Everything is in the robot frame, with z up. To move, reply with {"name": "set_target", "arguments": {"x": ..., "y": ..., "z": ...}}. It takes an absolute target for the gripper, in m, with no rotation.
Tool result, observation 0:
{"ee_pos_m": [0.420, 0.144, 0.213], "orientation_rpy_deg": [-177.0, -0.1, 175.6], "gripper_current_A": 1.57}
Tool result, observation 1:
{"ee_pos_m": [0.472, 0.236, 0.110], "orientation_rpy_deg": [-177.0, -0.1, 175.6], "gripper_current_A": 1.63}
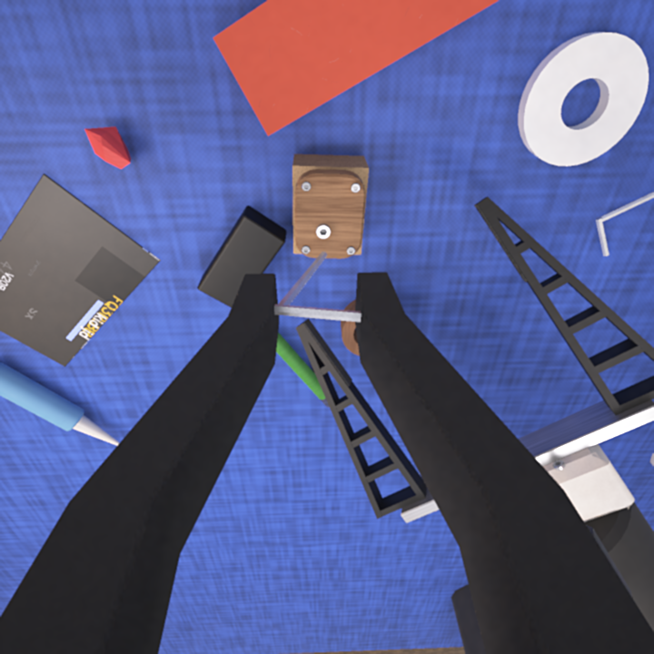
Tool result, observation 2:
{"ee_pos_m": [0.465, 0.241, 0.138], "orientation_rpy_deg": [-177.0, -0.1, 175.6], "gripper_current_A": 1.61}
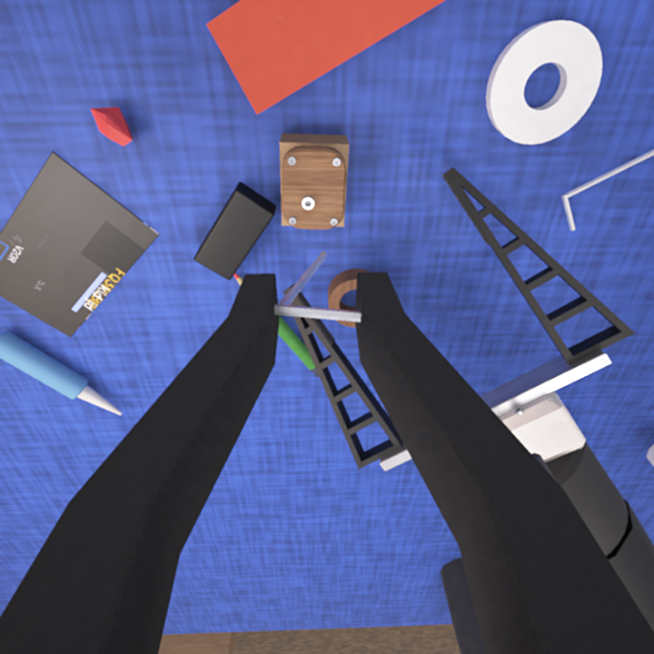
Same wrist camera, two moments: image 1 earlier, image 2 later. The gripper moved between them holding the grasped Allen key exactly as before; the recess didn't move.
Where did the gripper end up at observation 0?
[0.420, 0.144, 0.213]
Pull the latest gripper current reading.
1.61 A
